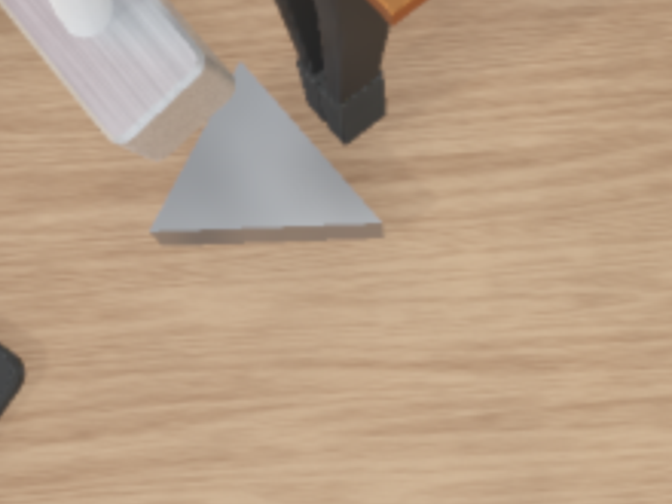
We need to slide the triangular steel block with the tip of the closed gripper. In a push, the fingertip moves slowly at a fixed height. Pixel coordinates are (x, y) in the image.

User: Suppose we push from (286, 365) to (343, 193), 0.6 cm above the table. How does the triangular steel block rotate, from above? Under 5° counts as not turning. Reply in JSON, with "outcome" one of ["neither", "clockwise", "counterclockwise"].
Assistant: {"outcome": "counterclockwise"}

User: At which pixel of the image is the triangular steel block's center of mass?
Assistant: (261, 179)

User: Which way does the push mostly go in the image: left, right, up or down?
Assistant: up
